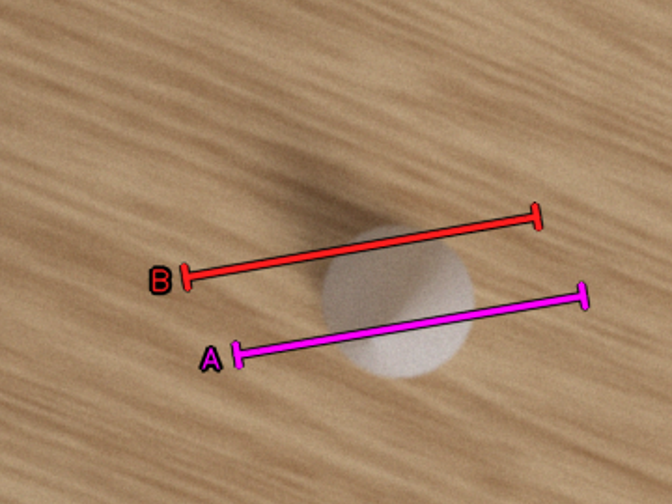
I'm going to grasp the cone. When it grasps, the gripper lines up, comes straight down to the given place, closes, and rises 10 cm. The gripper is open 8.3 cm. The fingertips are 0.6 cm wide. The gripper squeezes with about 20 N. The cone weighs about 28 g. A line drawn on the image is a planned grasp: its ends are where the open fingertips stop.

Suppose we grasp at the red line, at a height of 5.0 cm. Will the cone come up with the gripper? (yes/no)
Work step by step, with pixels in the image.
Open fingertips: (185, 277) and (536, 216)
Way in: clear.
Between the pads: nothing. They close 1.1 cm to the side of it.
Answer: no
